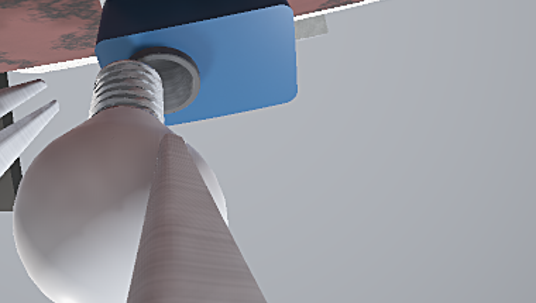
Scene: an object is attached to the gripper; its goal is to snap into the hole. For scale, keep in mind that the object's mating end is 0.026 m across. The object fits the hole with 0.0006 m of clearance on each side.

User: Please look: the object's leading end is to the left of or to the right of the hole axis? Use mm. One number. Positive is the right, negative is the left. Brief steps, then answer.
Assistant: Leading end at (128, 84), hole at (160, 86)
Gap along the axis ≈ 7.4 mm
Pushed straight in, it lands at (129, 72)
Its miss has a component of 30.9 px to the left
Scale that way ≈ 2.55 px/mm
Offset = 30.9 / 2.55 = 12.1 mm
So: -12.1
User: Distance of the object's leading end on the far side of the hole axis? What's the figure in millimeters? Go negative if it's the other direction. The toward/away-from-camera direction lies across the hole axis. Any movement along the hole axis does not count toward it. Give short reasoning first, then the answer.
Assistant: Leading end at (128, 84), hole at (160, 86)
Gap along the axis ≈ 7.4 mm
Pushed straight in, it lands at (129, 72)
Its miss has a component of 13.1 px nearer to the camera
Scale that way ≈ 1.95 px/mm
Offset = 13.1 / 1.95 = 6.7 mm
So: -6.7
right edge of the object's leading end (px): (160, 85)
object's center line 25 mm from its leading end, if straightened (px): (125, 133)
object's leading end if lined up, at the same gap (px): (160, 98)
